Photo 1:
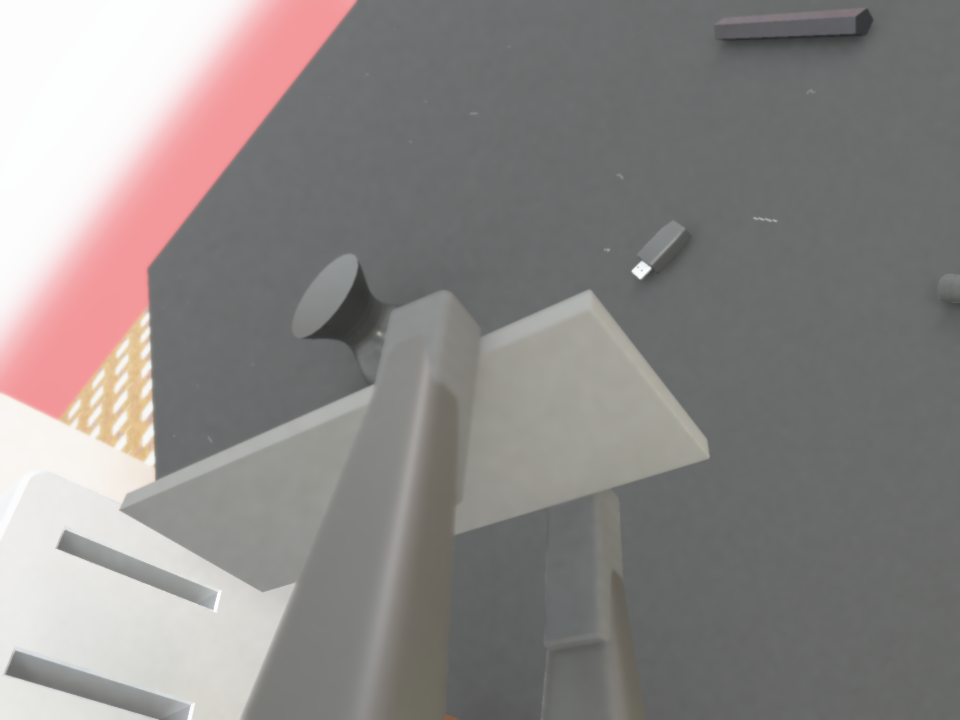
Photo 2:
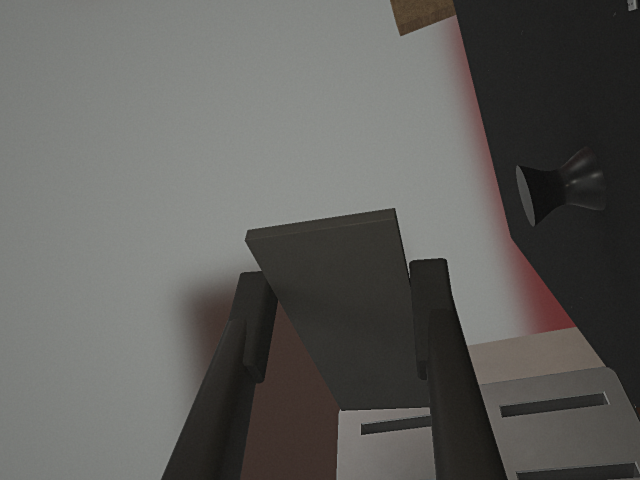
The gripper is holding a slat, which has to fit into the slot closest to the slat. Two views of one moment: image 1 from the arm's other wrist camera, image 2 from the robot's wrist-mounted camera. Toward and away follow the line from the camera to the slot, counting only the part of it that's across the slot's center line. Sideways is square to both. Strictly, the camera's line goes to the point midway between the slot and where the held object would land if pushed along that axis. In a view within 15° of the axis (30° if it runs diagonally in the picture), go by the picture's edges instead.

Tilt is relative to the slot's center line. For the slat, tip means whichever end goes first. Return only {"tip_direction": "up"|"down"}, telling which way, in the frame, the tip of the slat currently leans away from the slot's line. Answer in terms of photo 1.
{"tip_direction": "up"}
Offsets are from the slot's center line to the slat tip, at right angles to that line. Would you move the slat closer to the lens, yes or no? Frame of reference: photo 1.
No
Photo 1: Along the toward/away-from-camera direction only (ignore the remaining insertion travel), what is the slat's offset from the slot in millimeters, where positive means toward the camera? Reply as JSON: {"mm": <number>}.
{"mm": 3.0}
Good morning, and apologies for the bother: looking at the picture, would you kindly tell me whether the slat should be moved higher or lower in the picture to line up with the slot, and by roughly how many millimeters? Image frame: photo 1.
Higher, by 1.6 mm
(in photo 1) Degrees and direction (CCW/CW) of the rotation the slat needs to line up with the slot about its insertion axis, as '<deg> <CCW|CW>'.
2.4 CCW
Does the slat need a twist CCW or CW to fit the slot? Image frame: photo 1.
It needs a 2.4° twist CCW.
